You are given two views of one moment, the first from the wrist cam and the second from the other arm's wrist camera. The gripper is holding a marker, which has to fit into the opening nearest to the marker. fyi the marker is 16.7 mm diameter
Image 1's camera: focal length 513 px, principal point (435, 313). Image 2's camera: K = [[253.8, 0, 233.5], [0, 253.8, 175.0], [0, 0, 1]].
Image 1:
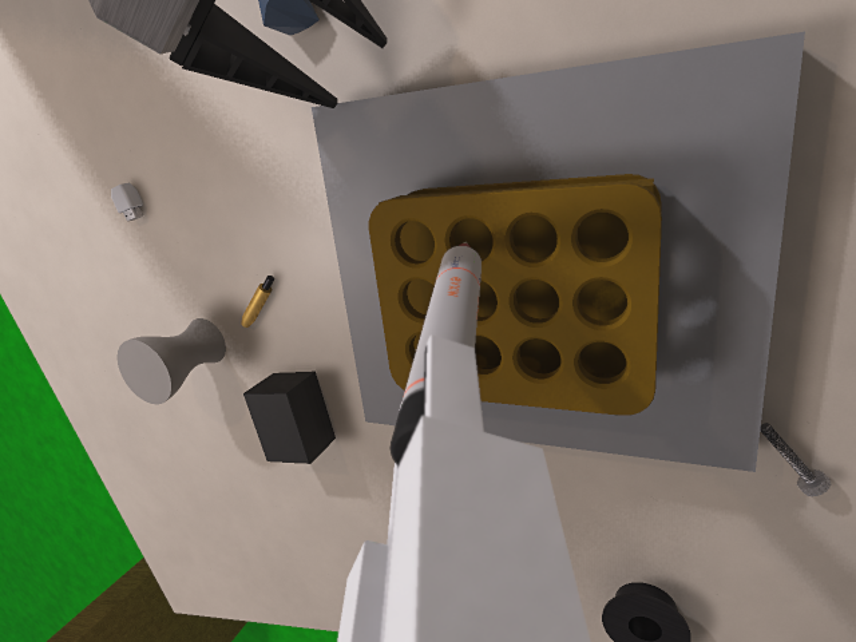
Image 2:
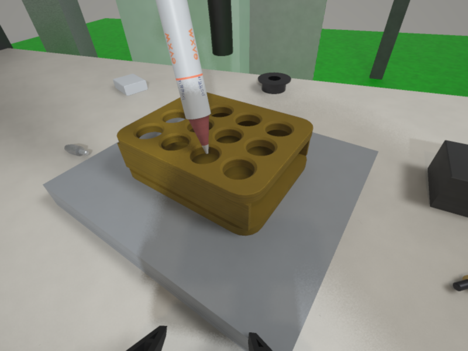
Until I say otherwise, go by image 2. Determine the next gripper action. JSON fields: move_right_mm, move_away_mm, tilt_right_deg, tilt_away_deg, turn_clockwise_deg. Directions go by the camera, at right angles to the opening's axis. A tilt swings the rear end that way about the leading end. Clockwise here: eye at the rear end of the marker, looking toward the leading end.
{"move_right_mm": -1.8, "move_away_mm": 1.0, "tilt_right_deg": 6, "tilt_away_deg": -16, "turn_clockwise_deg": 0}
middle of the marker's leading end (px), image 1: (465, 243)
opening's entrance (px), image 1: (469, 242)
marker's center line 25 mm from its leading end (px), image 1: (461, 263)
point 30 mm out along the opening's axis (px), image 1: (446, 258)
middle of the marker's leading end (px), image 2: (207, 153)
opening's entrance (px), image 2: (204, 153)
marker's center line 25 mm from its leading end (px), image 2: (198, 118)
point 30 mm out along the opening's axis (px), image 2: (199, 114)
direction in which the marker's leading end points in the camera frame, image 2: [0.17, 0.88, 0.44]
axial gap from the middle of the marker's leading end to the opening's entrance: 0 mm
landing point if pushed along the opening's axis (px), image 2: (207, 153)
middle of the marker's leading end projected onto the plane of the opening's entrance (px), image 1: (465, 243)
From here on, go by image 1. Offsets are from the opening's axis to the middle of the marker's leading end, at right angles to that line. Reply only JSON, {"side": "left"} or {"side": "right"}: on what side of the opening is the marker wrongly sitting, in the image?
{"side": "left"}
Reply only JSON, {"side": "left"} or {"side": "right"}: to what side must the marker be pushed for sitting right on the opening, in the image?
{"side": "right"}
